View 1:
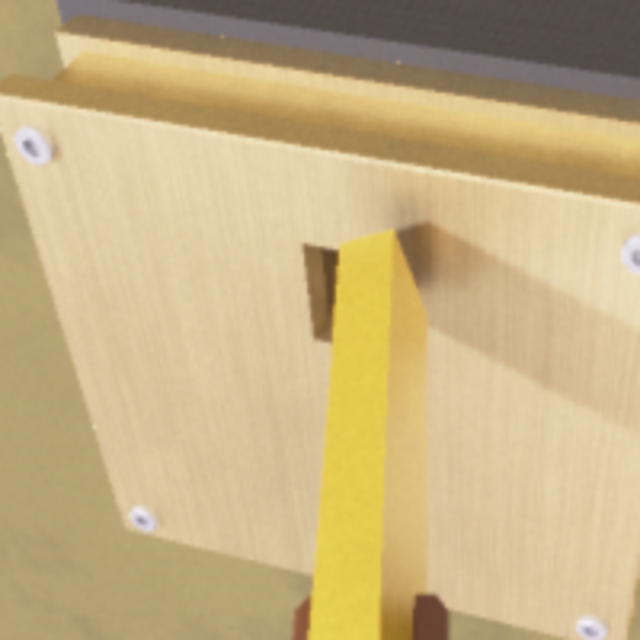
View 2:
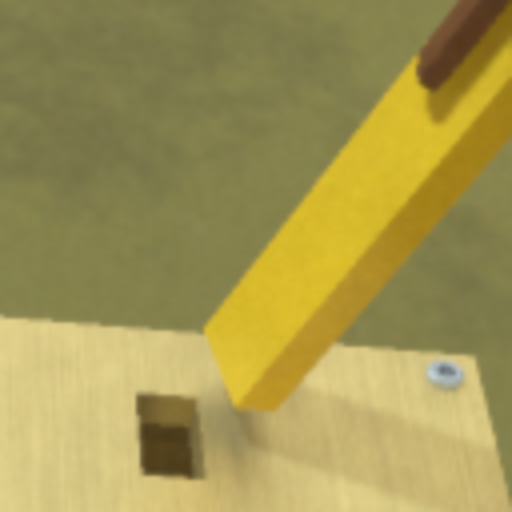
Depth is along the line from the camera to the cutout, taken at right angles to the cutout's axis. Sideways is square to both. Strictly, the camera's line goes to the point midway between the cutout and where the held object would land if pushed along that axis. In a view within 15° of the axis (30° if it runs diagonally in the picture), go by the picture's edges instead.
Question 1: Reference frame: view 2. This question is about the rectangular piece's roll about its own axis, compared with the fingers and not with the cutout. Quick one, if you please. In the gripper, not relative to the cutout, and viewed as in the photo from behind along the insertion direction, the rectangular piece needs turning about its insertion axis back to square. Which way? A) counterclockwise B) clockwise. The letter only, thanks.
B
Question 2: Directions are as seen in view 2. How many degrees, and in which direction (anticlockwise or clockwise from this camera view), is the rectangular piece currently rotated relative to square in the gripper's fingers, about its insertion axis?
16°, anticlockwise
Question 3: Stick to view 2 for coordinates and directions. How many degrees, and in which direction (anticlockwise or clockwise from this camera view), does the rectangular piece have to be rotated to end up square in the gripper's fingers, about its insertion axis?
16°, clockwise
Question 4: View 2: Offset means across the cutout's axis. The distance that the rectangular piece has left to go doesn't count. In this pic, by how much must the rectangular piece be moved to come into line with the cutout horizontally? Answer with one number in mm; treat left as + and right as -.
+6.0 mm
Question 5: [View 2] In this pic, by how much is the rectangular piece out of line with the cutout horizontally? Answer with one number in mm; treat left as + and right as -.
-6.0 mm
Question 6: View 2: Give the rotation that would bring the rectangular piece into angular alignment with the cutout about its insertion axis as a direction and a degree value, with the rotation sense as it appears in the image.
clockwise 16 deg
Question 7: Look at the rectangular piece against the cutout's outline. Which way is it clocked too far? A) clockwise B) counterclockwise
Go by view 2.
B
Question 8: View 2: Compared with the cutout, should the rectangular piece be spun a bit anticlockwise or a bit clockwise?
clockwise
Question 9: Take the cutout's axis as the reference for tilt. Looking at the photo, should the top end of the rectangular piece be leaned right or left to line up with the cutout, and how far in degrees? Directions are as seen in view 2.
Left, 18°
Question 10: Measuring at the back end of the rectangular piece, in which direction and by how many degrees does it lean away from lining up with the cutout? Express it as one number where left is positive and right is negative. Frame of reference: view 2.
-18°
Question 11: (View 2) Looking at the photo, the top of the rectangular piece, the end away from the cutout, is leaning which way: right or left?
right
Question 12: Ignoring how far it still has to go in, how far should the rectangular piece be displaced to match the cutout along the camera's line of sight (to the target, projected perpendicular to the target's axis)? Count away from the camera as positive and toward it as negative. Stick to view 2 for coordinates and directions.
-10.2 mm
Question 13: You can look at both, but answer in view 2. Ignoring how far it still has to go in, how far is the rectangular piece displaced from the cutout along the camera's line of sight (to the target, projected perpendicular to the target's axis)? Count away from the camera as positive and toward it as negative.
+10.2 mm
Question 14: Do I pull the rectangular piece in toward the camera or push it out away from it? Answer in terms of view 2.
Pull it in toward the camera, 10.2 mm.
